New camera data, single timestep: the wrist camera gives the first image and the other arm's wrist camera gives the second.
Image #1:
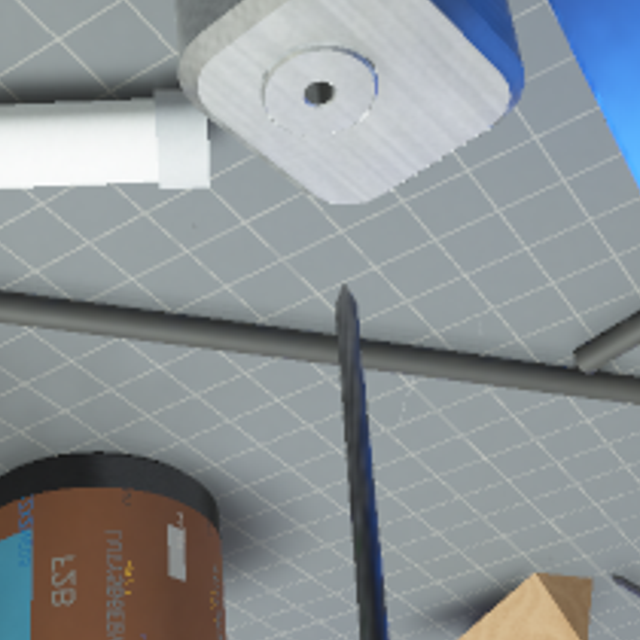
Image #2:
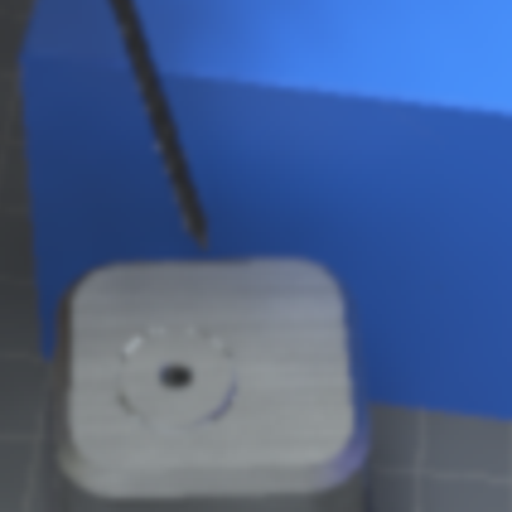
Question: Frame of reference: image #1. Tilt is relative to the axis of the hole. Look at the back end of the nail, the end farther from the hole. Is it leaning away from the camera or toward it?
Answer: Toward it
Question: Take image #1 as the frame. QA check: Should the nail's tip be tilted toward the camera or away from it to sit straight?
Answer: The tip should be tilted 15° toward the camera.
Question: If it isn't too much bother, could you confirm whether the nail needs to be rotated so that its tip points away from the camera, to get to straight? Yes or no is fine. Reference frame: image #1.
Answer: No
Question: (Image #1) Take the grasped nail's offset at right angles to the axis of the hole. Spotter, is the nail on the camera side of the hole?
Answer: No
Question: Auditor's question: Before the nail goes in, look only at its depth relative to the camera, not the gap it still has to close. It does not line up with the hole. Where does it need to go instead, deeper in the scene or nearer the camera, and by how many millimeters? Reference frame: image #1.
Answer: Nearer the camera, 3.6 mm
